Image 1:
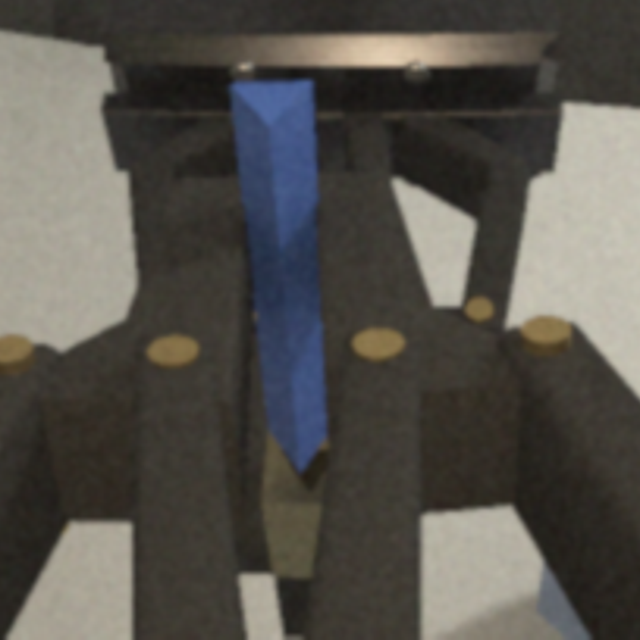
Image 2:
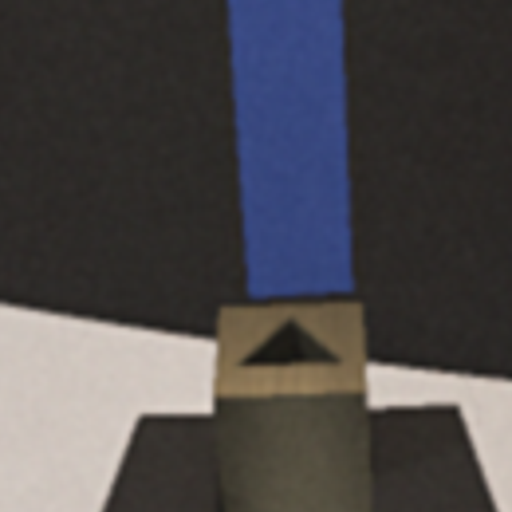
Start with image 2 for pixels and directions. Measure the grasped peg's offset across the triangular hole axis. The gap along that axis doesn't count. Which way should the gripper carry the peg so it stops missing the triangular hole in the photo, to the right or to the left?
It should carry it to the left.

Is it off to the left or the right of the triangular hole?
right
